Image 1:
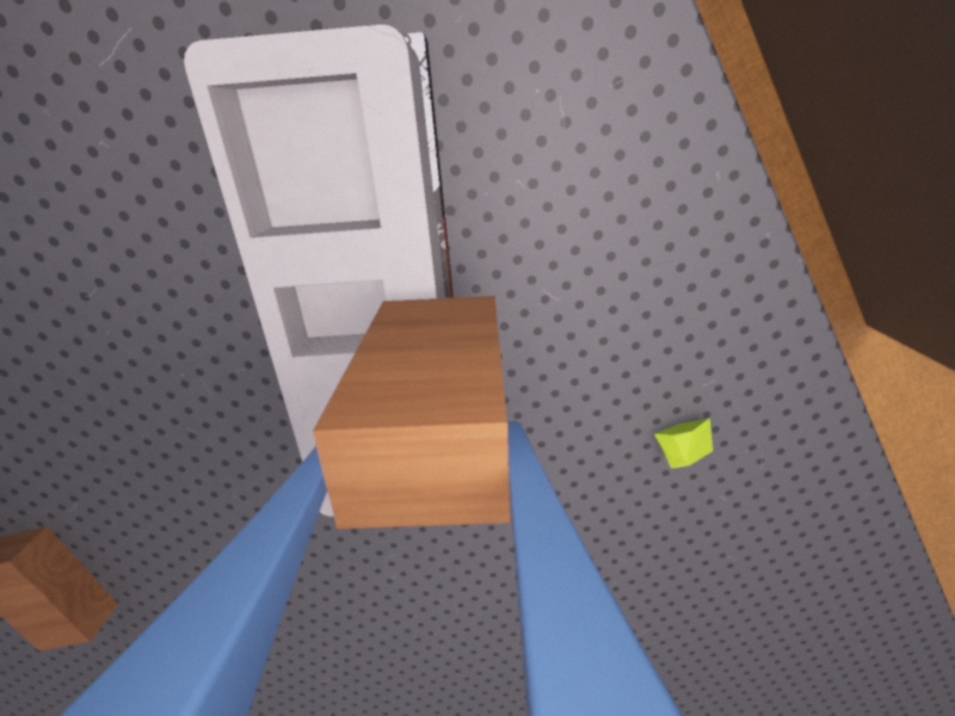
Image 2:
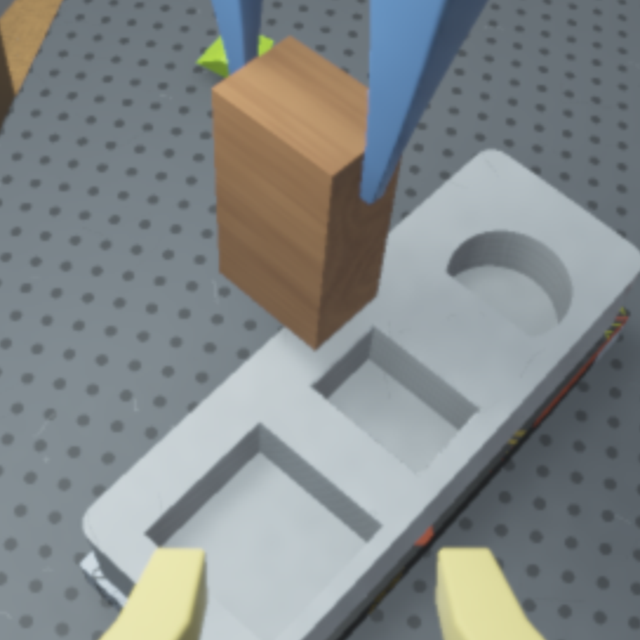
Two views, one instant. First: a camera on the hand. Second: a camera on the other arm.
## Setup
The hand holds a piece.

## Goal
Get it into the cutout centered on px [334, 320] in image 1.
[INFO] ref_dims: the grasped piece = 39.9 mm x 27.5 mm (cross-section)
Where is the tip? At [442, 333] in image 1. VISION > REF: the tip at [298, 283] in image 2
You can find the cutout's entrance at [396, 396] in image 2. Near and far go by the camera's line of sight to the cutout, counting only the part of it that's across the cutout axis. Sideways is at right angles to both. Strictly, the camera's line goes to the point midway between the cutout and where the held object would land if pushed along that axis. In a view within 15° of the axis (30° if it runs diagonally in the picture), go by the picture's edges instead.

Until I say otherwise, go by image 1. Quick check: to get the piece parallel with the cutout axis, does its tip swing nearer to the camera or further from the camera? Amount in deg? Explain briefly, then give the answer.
If it were straight, the piece would be seen about 24° from end-on
It's seen about 24° from end-on
Its tail end leans 24 - 24 = 0°
Answer: 0°
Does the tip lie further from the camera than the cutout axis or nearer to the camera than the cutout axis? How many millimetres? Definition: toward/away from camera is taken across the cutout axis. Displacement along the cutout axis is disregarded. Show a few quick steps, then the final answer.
Image 1: tip at [442, 333], cutout at [334, 320]
Image 2: tip at [298, 283], cutout at [396, 396]
Let g be the gap along the axis, d the offset away from image 1's camera, and s the offset to the right in image 1
s ≈ 38.3 mm
In image 1 it looks -18.3 mm out along the axis: 0.46 g + 0.87 d - 0.19 s = -18.3
In image 2 it looks -36.6 mm across the axis (right is positive): 0.86 d - 0.52 s = -36.6
Solving: g = 12.7 mm, d = -19.4 mm
Answer: nearer, 19.4 mm
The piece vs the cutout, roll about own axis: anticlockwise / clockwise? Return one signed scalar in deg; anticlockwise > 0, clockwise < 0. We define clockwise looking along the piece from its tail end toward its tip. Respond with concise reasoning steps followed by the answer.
Across its tip, its midline runs from [388, 336] to [496, 331]
Matched to the cutout, that would run from [388, 337] to [496, 330]
So it's rolled about 1° clockwise
Answer: -1
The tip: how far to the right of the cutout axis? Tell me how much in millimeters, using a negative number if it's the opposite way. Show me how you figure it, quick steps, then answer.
Tip at [442, 333], cutout at [334, 320]
Gap along the axis ≈ 13.0 mm
Pushed straight in, it lands at [444, 320]
Its miss has a component of 99.4 px to the right
Scale that way ≈ 2.6 px/mm
Offset = 99.4 / 2.6 = 38.2 mm
Answer: +38.2
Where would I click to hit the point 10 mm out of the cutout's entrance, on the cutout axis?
[327, 330]
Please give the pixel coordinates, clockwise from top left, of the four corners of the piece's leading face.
[382, 300], [495, 295], [497, 364], [393, 368]
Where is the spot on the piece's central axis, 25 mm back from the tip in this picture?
[436, 364]
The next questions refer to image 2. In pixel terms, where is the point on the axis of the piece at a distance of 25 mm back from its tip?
[301, 234]
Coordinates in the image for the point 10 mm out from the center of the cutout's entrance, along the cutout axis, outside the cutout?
[399, 380]
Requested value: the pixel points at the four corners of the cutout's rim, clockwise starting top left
[310, 385], [374, 325], [480, 408], [418, 473]
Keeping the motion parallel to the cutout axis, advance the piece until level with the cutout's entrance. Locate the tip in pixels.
[296, 307]
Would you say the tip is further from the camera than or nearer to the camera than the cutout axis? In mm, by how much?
further, 26.5 mm
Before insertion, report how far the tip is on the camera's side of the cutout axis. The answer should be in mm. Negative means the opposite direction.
-26.5
